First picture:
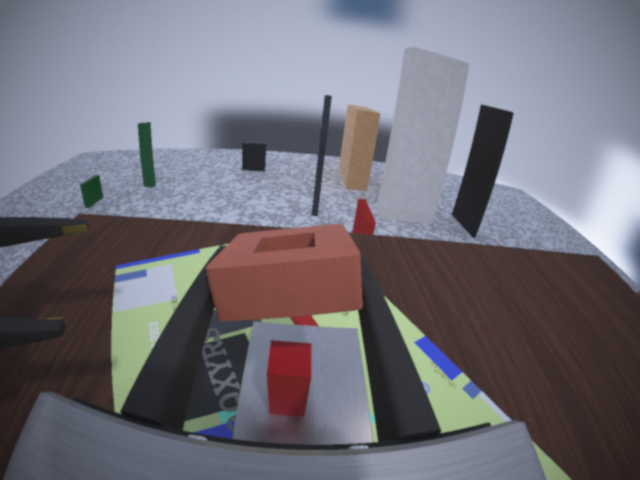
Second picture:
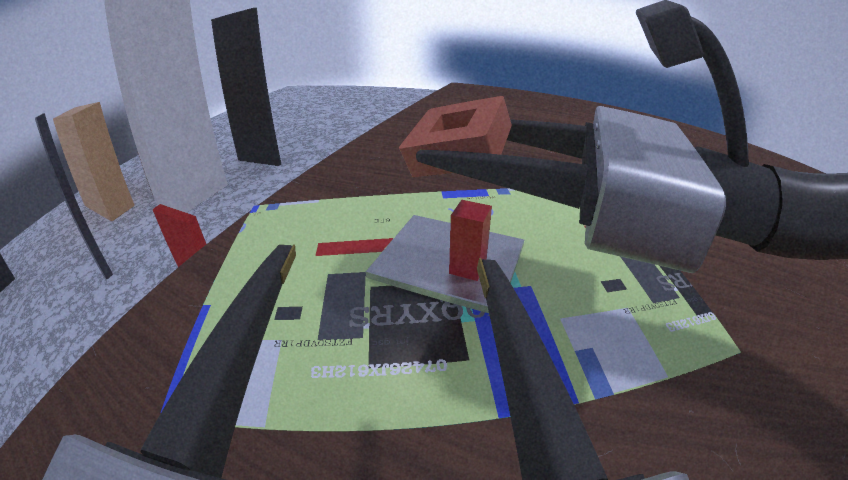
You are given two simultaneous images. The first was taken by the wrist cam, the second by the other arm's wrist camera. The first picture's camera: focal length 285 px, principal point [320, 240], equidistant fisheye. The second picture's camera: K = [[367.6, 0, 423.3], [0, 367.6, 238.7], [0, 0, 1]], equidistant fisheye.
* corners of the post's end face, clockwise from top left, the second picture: [461, 199], [492, 205], [483, 222], [450, 215]
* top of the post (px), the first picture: [290, 357]
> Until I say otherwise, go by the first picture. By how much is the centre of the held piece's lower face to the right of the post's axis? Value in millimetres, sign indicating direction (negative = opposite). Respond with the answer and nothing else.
-1
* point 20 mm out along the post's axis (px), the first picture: [291, 335]
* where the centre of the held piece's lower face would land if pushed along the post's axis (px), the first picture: [288, 347]
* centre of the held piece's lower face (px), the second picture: [463, 149]
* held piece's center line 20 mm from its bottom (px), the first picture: [286, 246]
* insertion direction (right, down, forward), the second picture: [0.02, 0.81, 0.59]
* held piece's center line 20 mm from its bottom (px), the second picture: [454, 122]
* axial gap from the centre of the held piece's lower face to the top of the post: 46 mm
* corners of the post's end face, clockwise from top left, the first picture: [270, 339], [311, 343], [311, 377], [266, 373]
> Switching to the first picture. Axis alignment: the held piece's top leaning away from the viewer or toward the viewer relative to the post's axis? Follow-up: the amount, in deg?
away, 17°
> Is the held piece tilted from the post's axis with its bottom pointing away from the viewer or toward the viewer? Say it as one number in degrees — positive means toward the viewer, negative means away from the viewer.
17
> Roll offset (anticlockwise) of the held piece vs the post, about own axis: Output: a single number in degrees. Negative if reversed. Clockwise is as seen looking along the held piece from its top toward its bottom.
1
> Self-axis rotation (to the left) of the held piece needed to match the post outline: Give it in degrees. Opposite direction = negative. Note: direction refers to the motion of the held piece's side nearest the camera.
1
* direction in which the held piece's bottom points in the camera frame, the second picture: [0.35, 0.72, 0.60]
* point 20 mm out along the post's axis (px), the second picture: [473, 185]
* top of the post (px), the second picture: [471, 210]
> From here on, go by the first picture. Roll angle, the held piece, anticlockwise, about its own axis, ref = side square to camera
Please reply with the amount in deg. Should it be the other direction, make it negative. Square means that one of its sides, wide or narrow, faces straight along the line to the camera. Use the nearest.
-6
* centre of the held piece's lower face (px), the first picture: [291, 287]
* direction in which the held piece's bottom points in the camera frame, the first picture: [0.09, 0.96, 0.25]
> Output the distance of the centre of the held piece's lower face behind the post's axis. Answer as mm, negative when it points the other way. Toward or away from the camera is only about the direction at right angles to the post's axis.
7
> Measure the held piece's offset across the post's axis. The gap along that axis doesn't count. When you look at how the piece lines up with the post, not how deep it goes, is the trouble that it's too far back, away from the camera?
Yes
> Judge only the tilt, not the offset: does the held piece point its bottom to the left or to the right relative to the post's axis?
right
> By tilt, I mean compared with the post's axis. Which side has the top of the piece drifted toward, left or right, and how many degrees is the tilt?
Left, 11°
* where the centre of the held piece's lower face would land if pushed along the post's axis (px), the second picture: [461, 209]
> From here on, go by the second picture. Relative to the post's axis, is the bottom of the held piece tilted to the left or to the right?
right
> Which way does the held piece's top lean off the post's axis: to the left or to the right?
left
